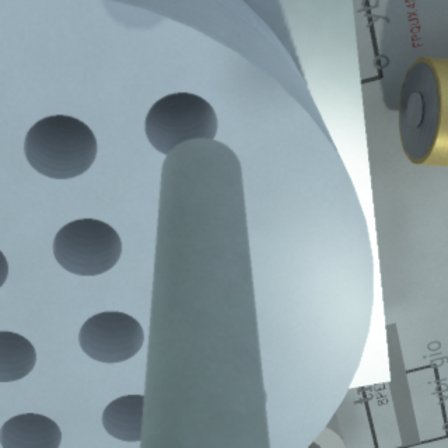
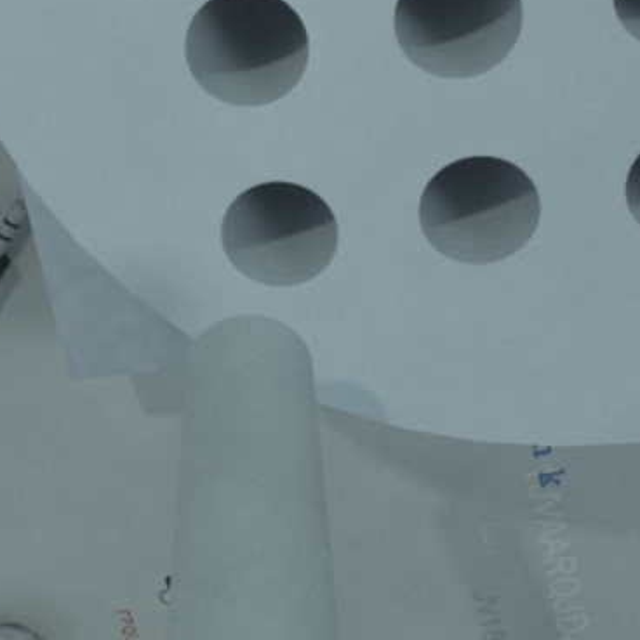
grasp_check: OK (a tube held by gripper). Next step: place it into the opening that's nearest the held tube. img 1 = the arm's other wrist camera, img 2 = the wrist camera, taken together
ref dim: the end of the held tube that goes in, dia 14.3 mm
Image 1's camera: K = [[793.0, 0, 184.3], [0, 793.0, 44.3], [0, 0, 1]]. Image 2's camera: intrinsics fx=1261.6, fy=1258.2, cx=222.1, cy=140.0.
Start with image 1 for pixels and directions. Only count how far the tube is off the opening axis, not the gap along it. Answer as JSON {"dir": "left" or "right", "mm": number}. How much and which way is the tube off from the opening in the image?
{"dir": "right", "mm": 2.7}

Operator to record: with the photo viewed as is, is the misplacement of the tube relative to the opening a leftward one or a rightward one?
Rightward

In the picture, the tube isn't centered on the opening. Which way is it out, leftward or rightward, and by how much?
Rightward, 2.7 mm

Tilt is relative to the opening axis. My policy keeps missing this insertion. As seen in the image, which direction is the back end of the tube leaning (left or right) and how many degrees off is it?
Left, 4 degrees

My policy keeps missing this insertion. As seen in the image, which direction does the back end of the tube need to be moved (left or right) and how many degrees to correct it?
Right, 4 degrees

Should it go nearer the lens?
No
